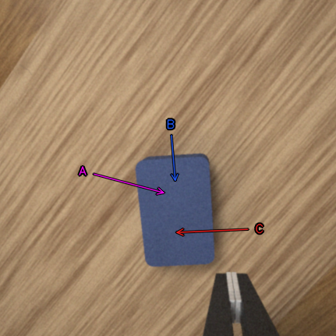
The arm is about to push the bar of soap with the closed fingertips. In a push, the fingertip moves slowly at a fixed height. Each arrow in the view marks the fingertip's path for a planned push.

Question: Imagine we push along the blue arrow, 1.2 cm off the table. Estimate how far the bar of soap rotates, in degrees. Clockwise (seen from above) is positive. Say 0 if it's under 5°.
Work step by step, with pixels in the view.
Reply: The push goes from (171, 135) to (175, 180).
In the view, it goes mostly down.
The center of mass is at (177, 209).
The push's line passes through the center of mass.
Pushing down, through the center of mass, slides it with almost no turn.
Answer: 0
